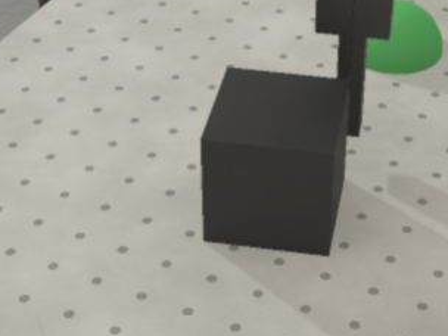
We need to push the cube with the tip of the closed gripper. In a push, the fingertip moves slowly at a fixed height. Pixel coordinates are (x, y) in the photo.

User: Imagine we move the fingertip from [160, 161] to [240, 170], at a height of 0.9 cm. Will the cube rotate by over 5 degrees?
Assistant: Yes
